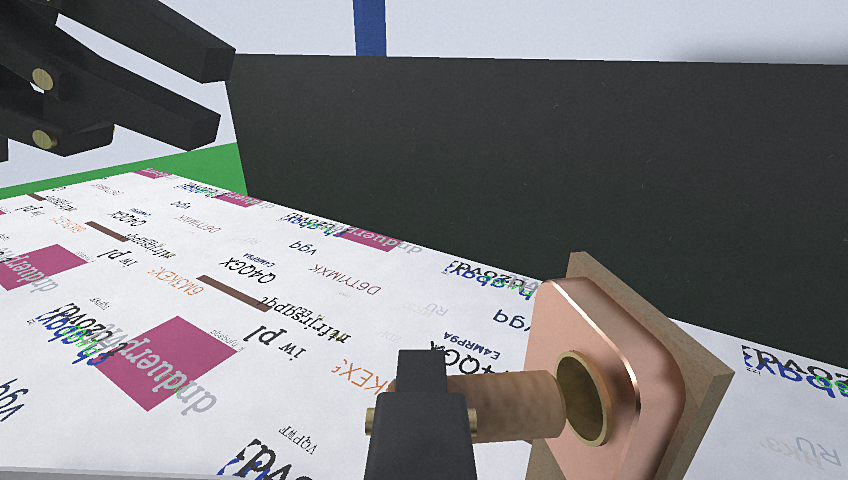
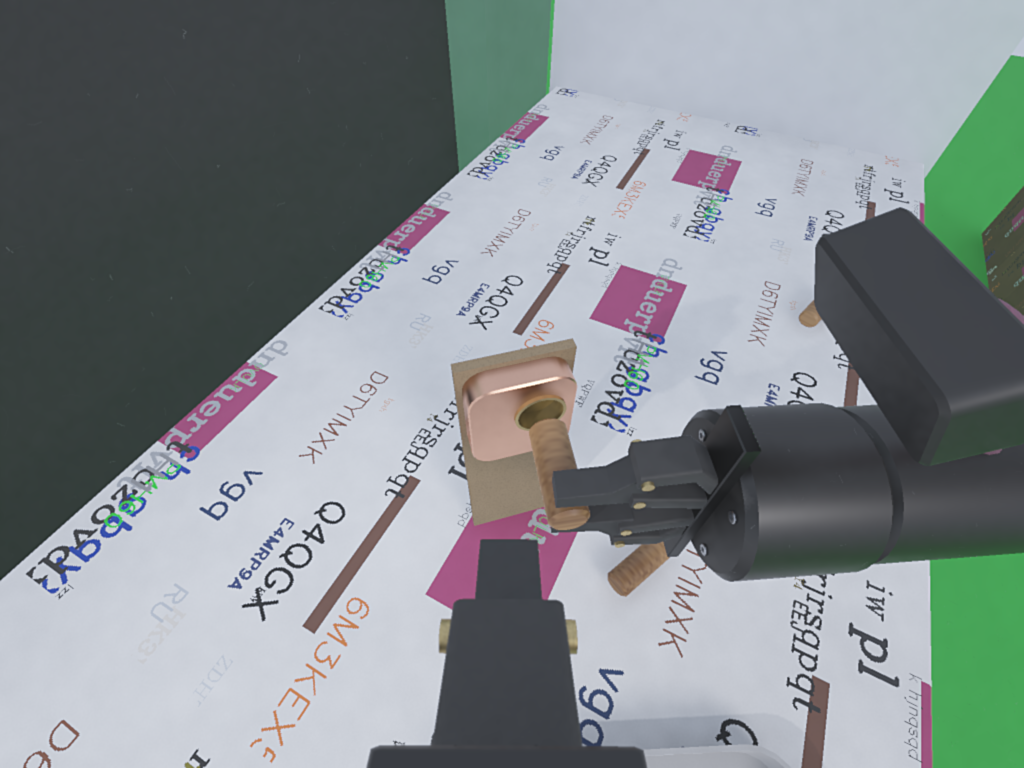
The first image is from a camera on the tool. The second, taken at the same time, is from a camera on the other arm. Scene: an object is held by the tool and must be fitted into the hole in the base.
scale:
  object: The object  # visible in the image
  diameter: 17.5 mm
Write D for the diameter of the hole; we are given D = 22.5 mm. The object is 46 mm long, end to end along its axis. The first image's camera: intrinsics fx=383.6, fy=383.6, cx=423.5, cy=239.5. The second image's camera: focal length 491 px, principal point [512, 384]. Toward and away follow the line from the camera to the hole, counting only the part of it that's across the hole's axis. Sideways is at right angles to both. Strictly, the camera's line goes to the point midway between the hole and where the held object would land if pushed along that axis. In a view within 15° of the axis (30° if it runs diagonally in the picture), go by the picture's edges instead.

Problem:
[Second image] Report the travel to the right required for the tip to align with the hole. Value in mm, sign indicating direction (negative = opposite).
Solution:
-0.4

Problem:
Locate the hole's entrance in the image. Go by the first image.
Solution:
[577, 397]

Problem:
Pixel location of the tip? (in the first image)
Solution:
[555, 402]

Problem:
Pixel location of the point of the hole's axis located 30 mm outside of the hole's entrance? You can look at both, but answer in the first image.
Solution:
[476, 414]

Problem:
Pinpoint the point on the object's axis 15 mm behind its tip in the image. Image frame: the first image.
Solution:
[502, 405]

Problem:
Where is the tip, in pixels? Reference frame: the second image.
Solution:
[546, 427]

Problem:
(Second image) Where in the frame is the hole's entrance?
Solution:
[541, 415]

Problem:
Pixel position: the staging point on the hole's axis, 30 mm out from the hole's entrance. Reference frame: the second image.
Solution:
[562, 470]

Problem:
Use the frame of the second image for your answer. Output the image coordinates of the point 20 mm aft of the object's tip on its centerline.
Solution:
[556, 465]

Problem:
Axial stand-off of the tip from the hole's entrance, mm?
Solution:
7.2 mm

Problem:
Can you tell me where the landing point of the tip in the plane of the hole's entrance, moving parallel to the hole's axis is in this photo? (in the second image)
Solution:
[541, 414]

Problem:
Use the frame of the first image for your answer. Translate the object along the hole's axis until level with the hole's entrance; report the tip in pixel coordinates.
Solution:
[578, 398]
